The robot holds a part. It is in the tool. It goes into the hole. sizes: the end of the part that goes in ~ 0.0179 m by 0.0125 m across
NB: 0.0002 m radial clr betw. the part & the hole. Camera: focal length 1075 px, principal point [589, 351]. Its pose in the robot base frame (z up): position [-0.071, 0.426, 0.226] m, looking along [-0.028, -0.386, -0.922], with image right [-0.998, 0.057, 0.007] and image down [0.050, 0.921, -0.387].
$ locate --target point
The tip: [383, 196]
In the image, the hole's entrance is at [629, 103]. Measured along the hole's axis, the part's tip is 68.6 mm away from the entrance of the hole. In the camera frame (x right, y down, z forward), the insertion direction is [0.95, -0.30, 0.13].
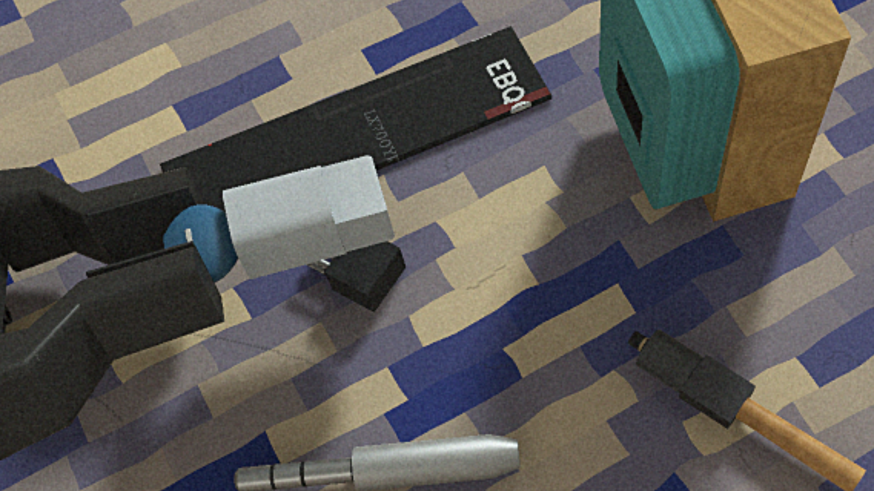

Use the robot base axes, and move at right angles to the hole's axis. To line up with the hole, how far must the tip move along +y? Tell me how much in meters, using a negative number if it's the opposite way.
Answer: -0.0067
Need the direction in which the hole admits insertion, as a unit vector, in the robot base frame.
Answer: [-0.96, -0.27, 0.00]
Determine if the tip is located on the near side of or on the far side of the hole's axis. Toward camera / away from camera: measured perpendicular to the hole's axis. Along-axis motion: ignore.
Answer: Near side
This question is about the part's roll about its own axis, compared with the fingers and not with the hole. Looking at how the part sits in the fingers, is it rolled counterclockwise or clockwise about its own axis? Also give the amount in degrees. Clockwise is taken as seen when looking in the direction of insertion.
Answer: 17° clockwise
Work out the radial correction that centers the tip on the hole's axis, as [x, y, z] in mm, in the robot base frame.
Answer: [1.9, -6.7, -0.1]
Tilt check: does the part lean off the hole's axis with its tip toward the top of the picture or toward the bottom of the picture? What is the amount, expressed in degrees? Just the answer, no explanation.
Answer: 1° down
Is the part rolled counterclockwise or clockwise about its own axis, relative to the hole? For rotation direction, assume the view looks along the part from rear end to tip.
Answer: Counterclockwise
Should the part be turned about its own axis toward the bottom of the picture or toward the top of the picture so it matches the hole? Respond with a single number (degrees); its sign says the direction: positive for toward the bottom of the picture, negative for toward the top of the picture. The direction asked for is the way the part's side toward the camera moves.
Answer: 5
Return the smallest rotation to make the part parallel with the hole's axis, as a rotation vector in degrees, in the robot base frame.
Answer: [0, 1, 1]
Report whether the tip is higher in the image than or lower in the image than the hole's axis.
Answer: Lower
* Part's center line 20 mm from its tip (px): [305, 217]
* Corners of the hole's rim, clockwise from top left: [618, 60], [642, 116], [639, 144], [616, 90]
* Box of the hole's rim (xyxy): [616, 60, 642, 144]
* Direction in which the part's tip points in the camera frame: [0.95, -0.28, 0.14]
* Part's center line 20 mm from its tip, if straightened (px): [305, 219]
